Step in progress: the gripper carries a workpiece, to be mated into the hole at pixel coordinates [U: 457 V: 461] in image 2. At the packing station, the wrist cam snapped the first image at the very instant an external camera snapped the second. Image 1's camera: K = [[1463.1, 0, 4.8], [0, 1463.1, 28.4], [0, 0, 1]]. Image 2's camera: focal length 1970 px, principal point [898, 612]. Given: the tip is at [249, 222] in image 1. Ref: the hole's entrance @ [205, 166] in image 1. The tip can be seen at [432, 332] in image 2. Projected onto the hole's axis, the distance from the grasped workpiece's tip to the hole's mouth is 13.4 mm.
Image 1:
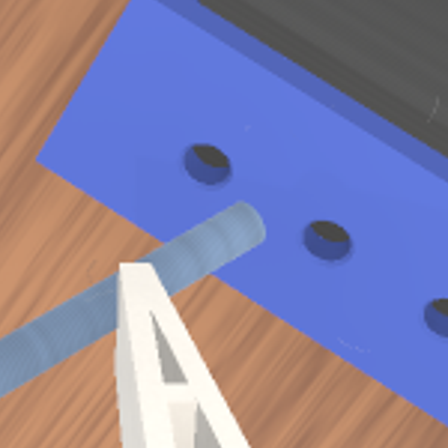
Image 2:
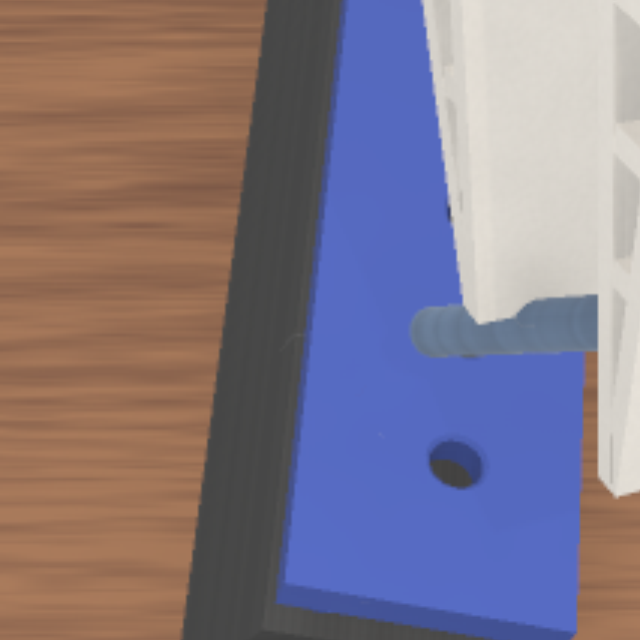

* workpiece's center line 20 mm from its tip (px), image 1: [112, 302]
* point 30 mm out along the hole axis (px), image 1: [128, 314]
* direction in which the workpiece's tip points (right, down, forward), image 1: [0.82, -0.38, 0.44]
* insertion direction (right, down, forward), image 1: [0.39, -0.46, 0.80]
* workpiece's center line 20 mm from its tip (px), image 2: [536, 326]
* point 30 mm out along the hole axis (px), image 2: [539, 309]
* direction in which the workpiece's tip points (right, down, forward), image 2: [-0.68, -0.07, 0.73]
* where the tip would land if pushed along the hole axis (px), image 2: [400, 398]
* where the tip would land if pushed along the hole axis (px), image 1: [277, 160]
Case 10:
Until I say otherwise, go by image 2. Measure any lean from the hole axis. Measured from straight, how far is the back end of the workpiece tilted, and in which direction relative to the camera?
21°, toward the camera
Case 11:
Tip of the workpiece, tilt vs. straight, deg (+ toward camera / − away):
-21°
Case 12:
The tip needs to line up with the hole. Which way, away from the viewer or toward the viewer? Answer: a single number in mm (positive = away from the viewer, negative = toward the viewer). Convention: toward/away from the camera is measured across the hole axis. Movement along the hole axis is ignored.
-4
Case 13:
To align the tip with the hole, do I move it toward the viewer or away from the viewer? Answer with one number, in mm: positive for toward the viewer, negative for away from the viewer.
+4
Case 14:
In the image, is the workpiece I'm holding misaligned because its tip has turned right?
No
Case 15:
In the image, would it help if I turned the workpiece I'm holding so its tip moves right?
Yes
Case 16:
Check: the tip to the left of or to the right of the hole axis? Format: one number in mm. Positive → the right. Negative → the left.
-8
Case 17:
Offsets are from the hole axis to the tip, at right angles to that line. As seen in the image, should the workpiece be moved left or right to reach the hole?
Right
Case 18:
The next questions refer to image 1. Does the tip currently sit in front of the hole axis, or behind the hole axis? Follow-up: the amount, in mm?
6 mm in front
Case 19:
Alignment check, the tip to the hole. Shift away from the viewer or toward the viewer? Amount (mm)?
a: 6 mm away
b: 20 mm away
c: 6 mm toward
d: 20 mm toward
a
